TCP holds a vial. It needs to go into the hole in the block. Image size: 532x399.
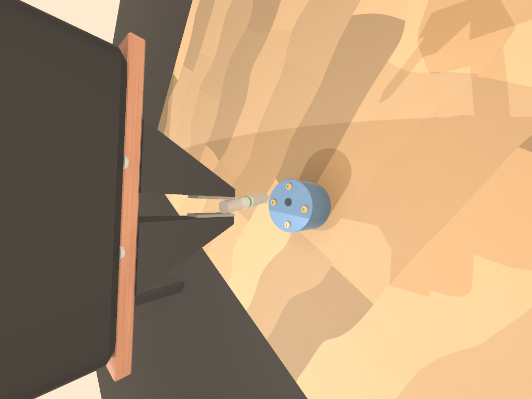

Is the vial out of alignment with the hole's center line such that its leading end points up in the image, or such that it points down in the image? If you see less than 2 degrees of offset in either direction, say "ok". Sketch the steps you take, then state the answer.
Leading end at (268, 196)
50 mm back along its center line: (224, 207)
If it were straight, that would be at (215, 193)
The difference has a component of 13.1 px down in the image
At about 1.66 px/mm, that's 13.1 / 1.66 = 7.9 mm
Its back end leans asin(7.9 / 50) = 9° that way, so its leading end points up in the image
Final answer: up

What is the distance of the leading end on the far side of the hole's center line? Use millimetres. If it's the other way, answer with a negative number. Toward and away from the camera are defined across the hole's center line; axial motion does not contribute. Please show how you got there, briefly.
Leading end at (268, 196), hole at (288, 201)
Gap along the axis ≈ 57.2 mm
Pushed straight in, it lands at (305, 198)
Its miss has a component of 17.7 px closer to the camera
Scale that way ≈ 0.84 px/mm
Offset = 17.7 / 0.84 = 21.1 mm
Final answer: -21.1

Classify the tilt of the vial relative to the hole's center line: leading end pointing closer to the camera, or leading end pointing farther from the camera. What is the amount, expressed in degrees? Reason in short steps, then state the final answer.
If it were straight, the vial would be seen about 40° from end-on
It's seen about 32° from end-on
Its back end leans 40 - 32 = 8° closer to the camera, so its leading end points farther from the camera
Final answer: farther, 8 degrees
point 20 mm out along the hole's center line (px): (276, 201)
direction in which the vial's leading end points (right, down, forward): [0.53, -0.14, 0.84]
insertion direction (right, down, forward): [0.65, 0.03, 0.76]
